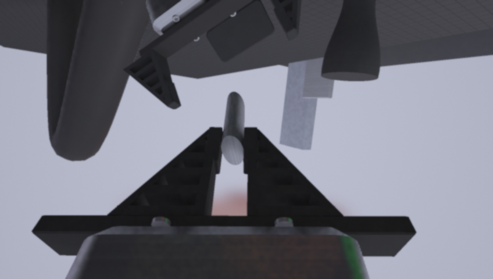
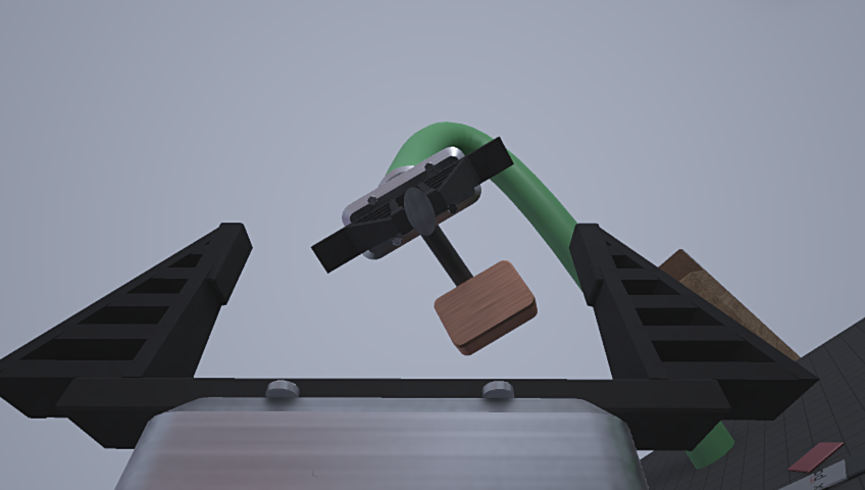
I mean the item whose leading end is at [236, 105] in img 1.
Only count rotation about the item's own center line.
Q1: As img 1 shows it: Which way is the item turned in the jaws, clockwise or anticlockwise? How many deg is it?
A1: anticlockwise, 8 degrees

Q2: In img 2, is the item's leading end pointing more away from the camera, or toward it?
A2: toward
